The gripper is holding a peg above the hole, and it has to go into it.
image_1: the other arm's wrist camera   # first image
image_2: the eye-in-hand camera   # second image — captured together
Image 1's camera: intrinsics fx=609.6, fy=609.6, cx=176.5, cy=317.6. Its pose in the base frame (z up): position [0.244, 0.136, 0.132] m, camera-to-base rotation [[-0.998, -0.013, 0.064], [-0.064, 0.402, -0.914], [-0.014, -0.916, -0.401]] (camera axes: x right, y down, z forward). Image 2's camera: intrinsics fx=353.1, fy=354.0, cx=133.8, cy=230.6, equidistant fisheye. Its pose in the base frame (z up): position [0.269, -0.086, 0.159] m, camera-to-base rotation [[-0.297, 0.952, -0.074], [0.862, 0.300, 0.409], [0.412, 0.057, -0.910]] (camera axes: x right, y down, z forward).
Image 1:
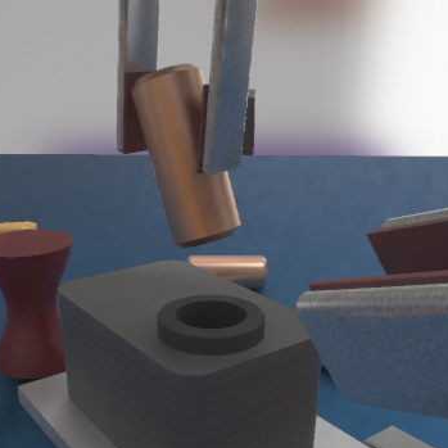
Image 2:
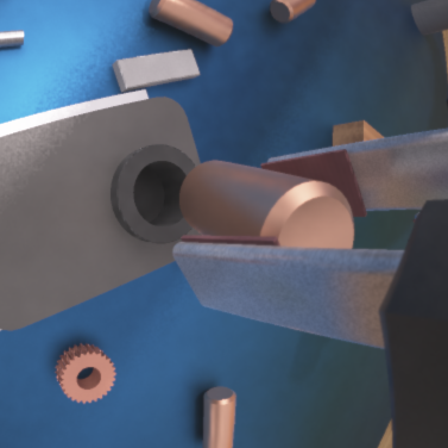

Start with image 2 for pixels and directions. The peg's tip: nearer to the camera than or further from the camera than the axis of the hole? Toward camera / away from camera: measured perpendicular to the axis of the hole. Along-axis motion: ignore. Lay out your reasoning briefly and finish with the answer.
Image 2: leading end at (212, 196), hole at (163, 193)
Image 1: leading end at (208, 240), hole at (210, 314)
Let g be the gap along the axis, d the offset away from image 2's camera, and s the offset downward in image 2
s ≈ 1.6 mm
In image 2 it looks 13.1 mm out along the axis: 0.49 g + 0.87 d - 0.01 s = 13.1
In image 1 it looks 21.1 mm out along the axis: 0.92 g - 0.36 d - 0.15 s = 21.1
Solving: g = 23.8 mm, d = 1.6 mm
=> Further

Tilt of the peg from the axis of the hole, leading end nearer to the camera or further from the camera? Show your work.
Leading end at (212, 196)
30 mm back along its center line: (266, 221)
If it were straight, that would be at (297, 193)
The difference has a component of 26.2 px nearer to the camera
At about 3.24 px/mm, that's 26.2 / 3.24 = 8.1 mm
Its back end leans asin(8.1 / 30) = 16° that way, so its leading end points further from the camera
=> Further
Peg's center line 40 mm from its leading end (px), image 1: (170, 98)
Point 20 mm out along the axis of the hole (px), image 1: (211, 251)
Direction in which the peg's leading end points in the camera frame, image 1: [0.27, 0.94, 0.20]
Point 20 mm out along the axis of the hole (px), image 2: (198, 191)
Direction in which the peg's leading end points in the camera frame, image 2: [-0.16, -0.25, 0.95]
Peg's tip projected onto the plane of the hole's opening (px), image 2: (168, 198)
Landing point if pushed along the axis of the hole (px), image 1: (208, 316)
